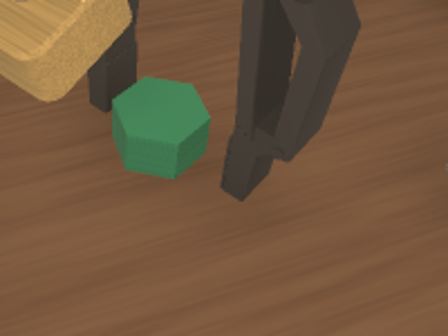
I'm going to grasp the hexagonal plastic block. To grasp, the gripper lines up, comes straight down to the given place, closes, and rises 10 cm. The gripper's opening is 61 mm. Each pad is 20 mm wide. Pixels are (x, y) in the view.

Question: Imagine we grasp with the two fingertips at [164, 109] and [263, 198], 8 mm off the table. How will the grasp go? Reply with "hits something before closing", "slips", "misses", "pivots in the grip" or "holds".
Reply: hits something before closing
